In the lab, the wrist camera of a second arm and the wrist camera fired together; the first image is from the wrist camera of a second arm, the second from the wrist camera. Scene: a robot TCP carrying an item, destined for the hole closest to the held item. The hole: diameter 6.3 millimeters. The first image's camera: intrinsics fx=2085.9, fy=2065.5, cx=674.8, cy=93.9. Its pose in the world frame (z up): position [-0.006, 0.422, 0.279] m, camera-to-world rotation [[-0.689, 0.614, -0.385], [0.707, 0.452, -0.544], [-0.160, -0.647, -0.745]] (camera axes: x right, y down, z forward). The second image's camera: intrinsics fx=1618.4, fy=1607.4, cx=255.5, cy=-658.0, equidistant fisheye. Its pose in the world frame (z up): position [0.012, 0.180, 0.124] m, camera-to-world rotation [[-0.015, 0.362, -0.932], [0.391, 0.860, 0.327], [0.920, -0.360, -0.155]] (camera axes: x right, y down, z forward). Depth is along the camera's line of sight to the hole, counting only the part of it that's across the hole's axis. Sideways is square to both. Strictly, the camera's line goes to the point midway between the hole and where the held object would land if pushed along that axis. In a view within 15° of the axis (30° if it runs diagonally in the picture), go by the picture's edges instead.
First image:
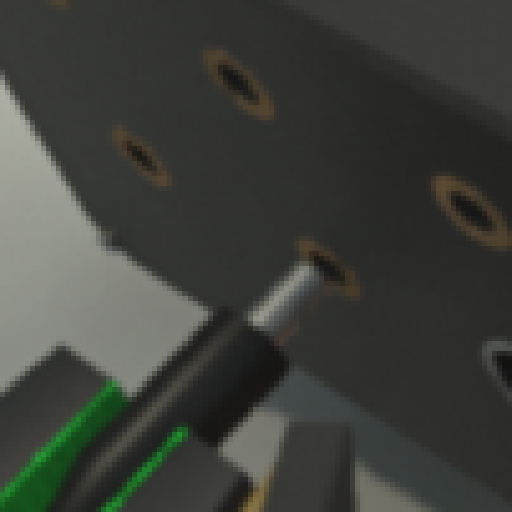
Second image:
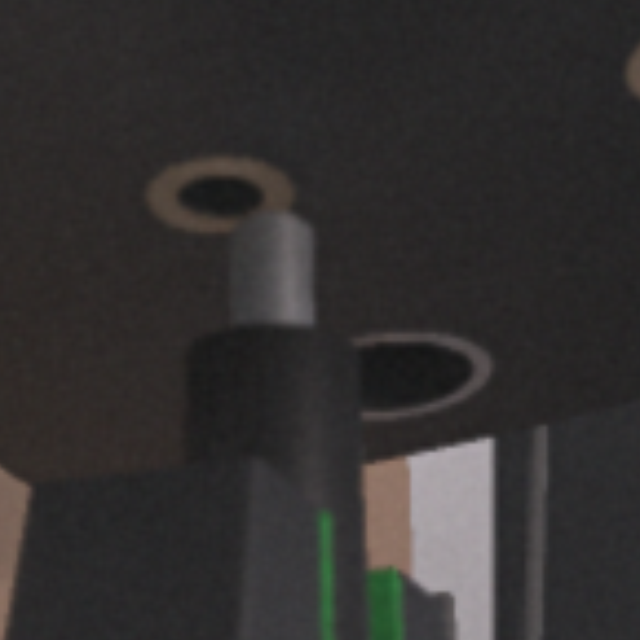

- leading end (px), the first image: (318,272)
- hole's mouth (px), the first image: (328,268)
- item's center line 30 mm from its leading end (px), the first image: (139,460)
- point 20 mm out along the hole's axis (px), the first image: (213,387)
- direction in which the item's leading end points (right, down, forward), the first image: [0.60, -0.68, 0.42]
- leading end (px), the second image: (270,224)
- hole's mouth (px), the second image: (220,196)
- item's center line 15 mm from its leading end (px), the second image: (271,411)
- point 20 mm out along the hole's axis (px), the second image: (225,446)
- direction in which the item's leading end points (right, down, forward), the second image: [0.00, -0.47, 0.89]
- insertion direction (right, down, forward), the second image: [-0.03, -0.46, 0.89]
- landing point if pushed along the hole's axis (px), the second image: (269,197)
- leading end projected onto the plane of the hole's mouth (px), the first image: (331,259)
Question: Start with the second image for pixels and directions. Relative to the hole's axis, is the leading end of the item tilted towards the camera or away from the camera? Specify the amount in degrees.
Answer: towards, 0.4°
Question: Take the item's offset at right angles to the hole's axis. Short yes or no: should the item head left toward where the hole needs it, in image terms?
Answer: Yes
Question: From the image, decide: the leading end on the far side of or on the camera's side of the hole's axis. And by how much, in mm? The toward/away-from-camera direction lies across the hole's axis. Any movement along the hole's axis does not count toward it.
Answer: far side, 0.3 mm
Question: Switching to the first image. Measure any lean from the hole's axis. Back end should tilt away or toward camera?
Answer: toward
